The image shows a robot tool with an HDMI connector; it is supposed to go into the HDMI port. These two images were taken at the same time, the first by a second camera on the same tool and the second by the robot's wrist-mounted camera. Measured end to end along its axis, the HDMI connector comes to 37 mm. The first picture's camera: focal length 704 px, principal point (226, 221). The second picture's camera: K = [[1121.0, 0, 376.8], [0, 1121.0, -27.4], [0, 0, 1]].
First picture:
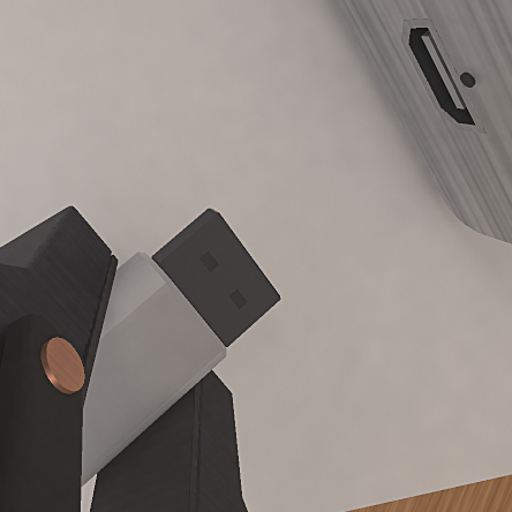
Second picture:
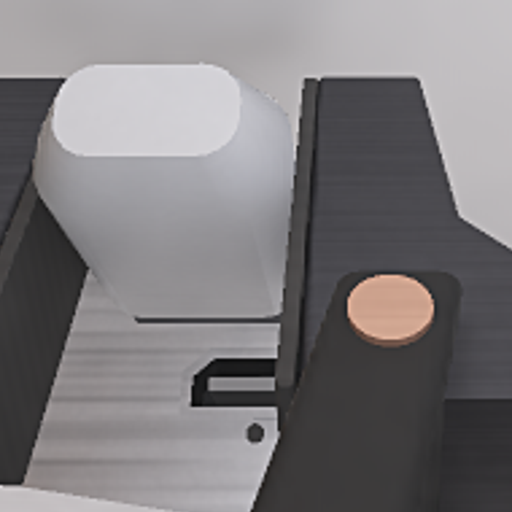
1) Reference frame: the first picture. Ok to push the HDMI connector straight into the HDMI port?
Yes. It's lined up and straight, so guide it straight in.
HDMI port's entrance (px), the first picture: (438, 77)
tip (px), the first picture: (243, 251)
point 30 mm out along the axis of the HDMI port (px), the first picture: (264, 230)
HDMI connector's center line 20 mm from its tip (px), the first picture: (112, 365)
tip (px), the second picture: (221, 297)
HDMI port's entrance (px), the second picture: (258, 382)
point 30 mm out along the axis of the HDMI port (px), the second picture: (228, 306)
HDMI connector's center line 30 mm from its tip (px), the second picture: (167, 159)
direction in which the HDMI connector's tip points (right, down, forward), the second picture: [0.00, 0.54, 0.84]
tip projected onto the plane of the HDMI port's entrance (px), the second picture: (256, 385)
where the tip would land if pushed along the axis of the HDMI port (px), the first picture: (440, 78)
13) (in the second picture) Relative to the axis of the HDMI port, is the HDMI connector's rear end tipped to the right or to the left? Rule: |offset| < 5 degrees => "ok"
ok
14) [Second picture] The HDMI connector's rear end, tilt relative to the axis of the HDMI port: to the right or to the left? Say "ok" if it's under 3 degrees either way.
ok
